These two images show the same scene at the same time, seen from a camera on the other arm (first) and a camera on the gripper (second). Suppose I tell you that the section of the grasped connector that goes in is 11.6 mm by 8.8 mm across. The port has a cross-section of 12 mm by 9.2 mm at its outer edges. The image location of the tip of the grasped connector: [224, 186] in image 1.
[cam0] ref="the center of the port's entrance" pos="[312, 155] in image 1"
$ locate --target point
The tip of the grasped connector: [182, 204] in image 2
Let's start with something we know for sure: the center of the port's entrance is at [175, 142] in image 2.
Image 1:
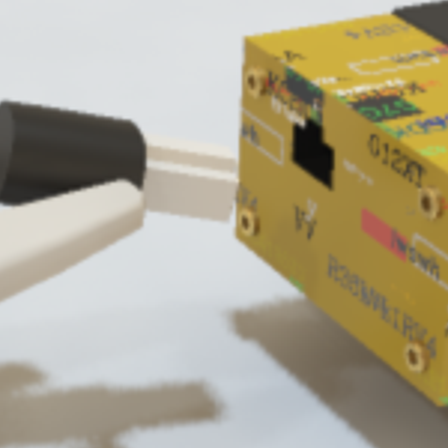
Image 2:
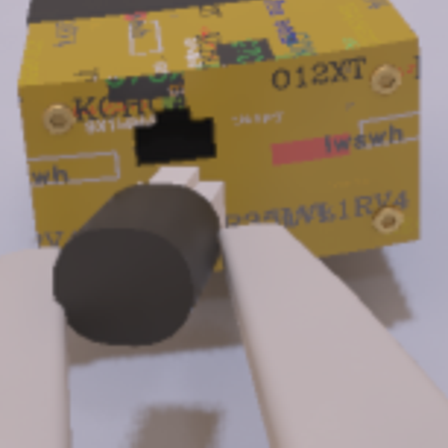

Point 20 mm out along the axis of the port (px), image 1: [196, 178]
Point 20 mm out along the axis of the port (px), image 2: [183, 206]
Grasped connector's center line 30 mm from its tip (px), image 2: [132, 273]
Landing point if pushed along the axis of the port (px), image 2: [175, 155]
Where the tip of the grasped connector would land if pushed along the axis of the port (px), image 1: [311, 169]
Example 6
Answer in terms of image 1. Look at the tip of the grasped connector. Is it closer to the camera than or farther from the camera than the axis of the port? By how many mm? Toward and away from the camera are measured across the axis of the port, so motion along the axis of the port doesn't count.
Farther, 1 mm
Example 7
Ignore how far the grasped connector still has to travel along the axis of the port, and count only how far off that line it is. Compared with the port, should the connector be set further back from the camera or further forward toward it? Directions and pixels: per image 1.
Further forward
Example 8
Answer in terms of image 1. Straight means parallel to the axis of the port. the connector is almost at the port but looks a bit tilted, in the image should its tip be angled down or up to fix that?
its tip should be angled up.
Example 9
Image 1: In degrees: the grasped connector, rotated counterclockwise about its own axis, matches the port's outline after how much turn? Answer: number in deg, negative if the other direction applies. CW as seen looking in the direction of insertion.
1
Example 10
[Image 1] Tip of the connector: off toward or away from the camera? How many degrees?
Toward, 5°
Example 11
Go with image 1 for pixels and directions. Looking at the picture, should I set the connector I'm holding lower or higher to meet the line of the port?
higher
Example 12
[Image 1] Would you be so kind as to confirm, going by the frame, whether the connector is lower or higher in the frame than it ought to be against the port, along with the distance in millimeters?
Lower, 2 mm
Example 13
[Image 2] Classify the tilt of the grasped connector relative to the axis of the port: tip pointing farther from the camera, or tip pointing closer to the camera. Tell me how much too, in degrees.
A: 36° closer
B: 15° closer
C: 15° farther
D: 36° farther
C
